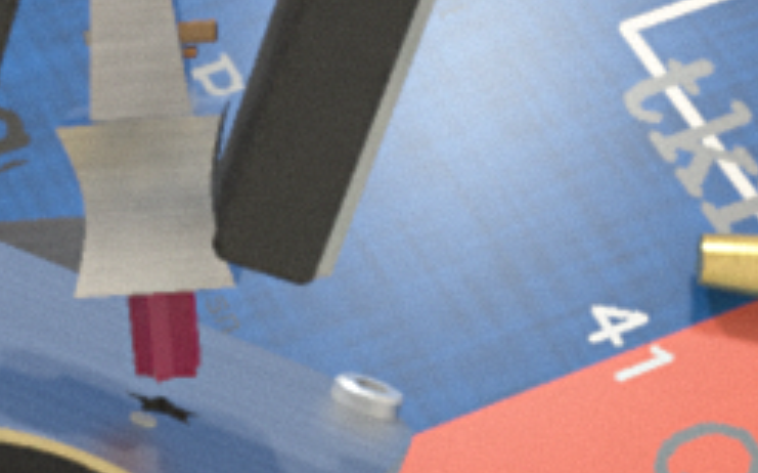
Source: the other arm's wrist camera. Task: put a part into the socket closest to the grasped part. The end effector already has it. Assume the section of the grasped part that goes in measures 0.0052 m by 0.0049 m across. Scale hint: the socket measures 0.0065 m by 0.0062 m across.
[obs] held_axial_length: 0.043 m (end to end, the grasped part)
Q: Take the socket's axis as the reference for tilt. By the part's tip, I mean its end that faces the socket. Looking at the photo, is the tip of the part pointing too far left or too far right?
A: It's pointing too far right.

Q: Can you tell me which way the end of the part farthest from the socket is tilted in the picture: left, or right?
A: Left

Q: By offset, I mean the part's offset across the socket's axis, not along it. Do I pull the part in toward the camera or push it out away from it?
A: Push it out away from the camera, 2 mm.

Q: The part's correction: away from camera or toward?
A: Away from the camera.
